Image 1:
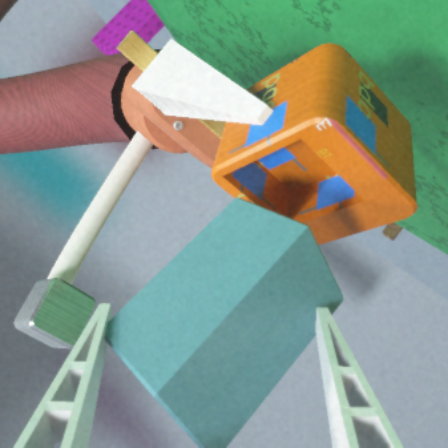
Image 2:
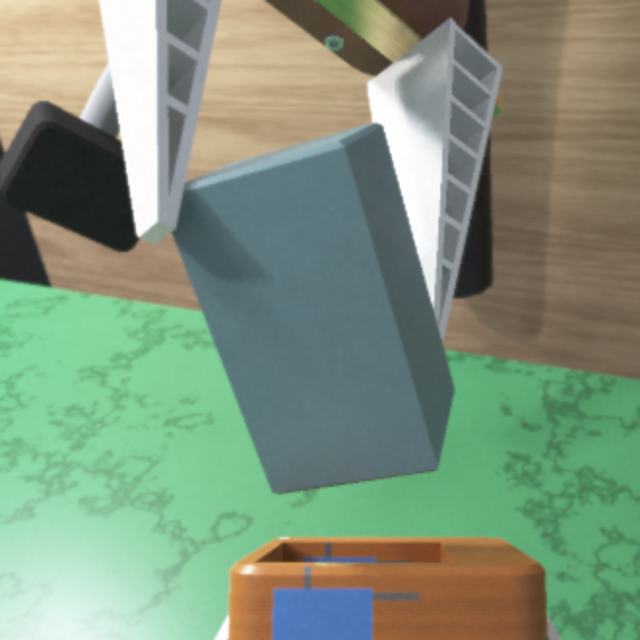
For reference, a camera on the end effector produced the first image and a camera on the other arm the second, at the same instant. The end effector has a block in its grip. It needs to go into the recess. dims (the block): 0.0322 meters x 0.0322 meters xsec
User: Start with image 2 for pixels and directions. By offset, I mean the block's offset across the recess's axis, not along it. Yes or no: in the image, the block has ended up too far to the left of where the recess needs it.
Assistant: No
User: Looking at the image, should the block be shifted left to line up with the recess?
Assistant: Yes
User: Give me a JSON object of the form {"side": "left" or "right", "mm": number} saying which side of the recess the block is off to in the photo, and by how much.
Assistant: {"side": "right", "mm": 2}
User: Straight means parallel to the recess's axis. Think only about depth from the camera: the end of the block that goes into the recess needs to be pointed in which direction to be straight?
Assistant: Toward the camera
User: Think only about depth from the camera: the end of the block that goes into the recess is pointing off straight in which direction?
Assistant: Away from the camera
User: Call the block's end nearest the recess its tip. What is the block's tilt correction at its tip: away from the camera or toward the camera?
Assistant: The tip needs 29° toward the camera.
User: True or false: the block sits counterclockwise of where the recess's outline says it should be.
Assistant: False.
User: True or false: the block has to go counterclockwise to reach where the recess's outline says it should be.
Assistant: True.
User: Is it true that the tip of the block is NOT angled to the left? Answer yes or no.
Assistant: yes
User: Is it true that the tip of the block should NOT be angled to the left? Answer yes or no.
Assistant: no
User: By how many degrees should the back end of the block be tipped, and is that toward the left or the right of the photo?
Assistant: 17°, toward the right.
